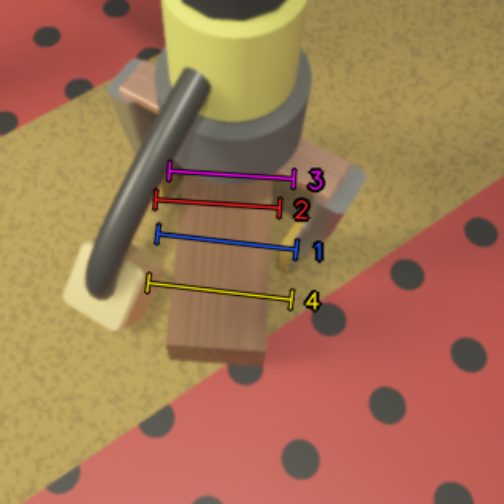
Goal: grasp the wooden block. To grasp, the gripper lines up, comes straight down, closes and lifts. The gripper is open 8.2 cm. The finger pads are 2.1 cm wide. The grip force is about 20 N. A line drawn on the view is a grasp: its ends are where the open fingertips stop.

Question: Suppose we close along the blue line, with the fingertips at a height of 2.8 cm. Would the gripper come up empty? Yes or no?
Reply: No
